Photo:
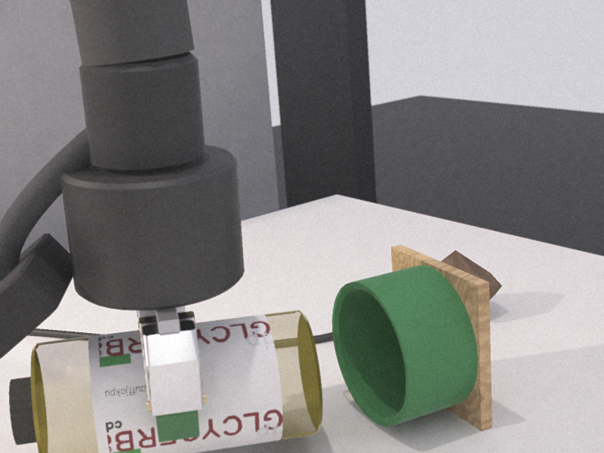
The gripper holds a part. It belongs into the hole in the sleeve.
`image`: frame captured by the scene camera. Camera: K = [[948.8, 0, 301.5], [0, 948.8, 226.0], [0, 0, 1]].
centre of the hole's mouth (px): (367, 354)
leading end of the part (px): (309, 371)
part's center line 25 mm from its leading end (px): (261, 377)
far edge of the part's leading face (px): (300, 375)
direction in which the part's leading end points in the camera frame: [0.98, -0.11, 0.18]
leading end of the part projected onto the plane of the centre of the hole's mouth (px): (365, 355)
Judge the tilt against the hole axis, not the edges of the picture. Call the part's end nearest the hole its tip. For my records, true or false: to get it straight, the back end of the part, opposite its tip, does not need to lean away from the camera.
True
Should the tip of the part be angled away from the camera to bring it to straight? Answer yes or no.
yes
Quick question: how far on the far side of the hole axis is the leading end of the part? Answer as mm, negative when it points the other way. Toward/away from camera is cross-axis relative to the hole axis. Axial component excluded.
3.4
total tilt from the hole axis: 15°
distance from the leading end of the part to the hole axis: 3.4 mm
